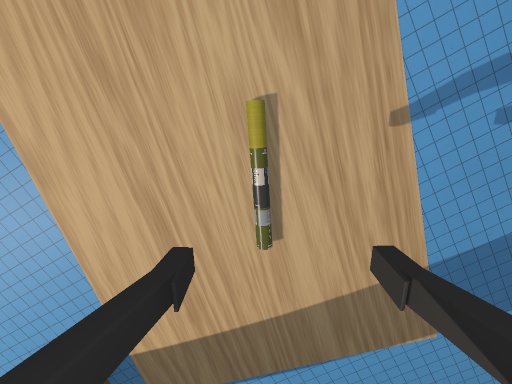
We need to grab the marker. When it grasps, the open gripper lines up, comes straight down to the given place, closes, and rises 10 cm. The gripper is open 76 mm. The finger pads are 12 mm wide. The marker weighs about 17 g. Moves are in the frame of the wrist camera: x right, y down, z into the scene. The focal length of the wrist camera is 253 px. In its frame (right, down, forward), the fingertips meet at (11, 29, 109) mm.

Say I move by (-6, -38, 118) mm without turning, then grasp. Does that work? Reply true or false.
false
